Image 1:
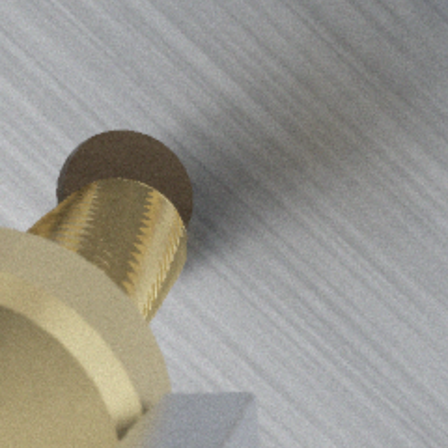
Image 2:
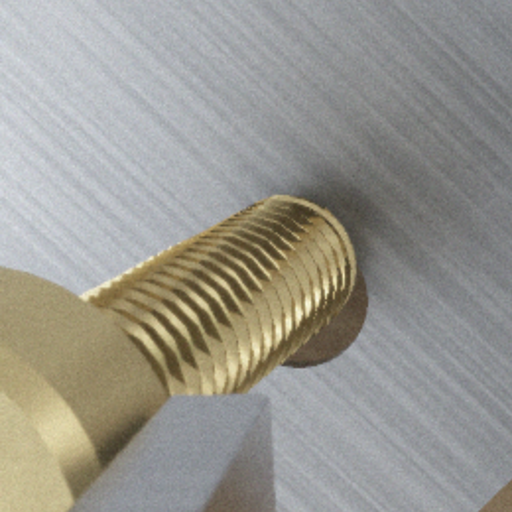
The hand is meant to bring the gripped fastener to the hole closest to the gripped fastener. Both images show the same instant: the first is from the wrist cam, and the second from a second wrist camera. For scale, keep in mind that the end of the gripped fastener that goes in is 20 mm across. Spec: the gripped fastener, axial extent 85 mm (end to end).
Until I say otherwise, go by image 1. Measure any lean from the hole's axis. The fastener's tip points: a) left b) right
a

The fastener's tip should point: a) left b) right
b

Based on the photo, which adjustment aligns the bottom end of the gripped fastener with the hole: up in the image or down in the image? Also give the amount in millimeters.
up, 6.0 mm
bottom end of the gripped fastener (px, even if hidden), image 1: (119, 241)
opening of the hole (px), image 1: (124, 197)
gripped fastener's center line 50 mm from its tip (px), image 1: (26, 349)
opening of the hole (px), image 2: (296, 299)
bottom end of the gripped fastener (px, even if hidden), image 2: (291, 262)
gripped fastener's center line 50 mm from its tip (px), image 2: (107, 387)
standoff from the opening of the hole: 2.5 mm
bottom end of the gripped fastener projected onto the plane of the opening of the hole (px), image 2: (296, 257)
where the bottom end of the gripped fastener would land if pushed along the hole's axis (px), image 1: (125, 237)
